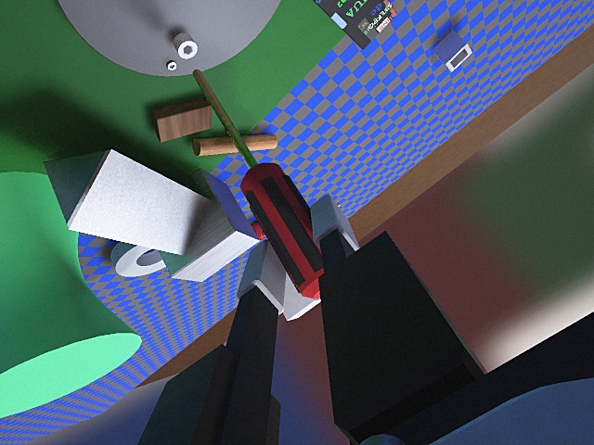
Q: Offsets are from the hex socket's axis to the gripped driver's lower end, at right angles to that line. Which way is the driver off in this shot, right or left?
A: It's off to the left.
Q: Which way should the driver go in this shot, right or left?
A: It should go right.
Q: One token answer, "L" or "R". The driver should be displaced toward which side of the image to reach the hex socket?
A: R
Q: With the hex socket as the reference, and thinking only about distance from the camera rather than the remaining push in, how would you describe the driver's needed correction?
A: Closer to the camera
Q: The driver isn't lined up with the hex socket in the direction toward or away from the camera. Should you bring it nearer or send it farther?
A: Nearer
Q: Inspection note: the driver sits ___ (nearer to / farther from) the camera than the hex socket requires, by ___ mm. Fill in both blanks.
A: Farther from, 2.9 mm
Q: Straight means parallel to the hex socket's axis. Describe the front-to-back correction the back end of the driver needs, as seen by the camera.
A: Leaning away from the camera
